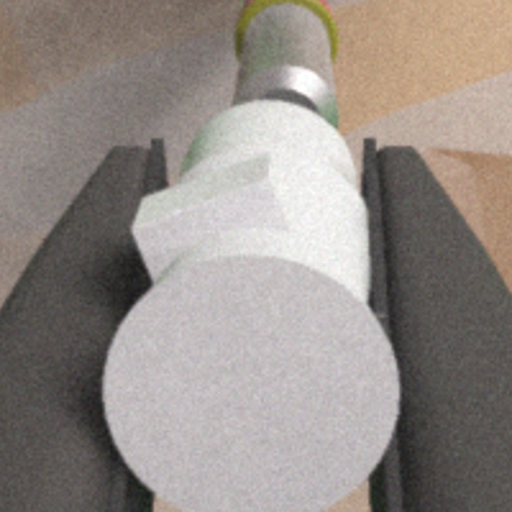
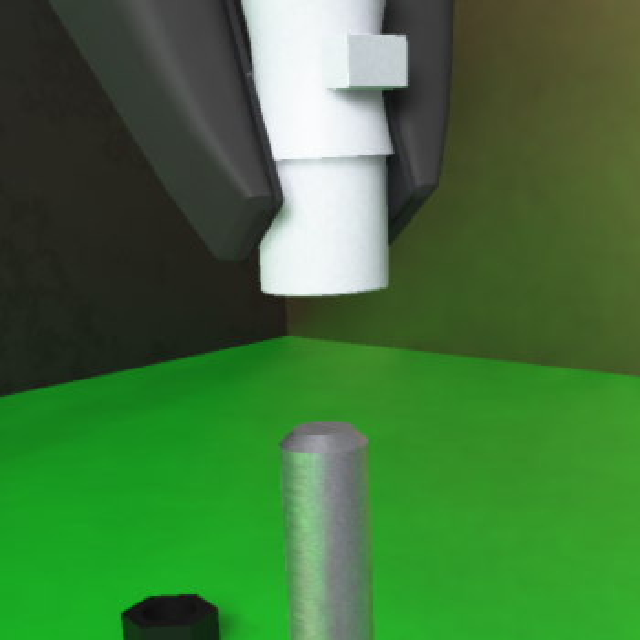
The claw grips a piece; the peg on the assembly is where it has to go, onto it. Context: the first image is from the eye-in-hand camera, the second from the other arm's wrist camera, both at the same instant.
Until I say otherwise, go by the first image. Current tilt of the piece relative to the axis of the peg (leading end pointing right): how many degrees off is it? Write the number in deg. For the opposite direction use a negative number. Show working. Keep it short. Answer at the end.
Leading end at (268,184)
30 mm back along its center line: (255,339)
If it were straight, that would be at (259,334)
The difference has a component of 3.7 px left
At about 14.55 px/mm, that's 3.7 / 14.55 = 0.3 mm
Its rear end leans asin(0.3 / 30) = 1° that way, so its leading end points right
Final answer: +1

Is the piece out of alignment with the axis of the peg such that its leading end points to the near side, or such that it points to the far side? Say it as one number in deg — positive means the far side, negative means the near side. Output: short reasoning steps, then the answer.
If it were straight, the piece would be seen about 20° from end-on
It's seen about 21° from end-on
Its rear end leans 21 - 20 = 1° to the far side, so its leading end points to the near side
Final answer: -1
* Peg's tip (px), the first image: (284,123)
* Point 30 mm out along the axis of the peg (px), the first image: (282,227)
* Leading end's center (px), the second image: (325,288)
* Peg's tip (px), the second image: (322,428)
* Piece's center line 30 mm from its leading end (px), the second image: (315,39)
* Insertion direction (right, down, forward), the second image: [0.05, 0.94, 0.33]
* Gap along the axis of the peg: 18.3 mm
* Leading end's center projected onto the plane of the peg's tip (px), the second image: (330,426)
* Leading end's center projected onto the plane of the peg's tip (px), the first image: (271,127)

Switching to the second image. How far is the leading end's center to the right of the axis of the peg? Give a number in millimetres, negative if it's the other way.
+1.1
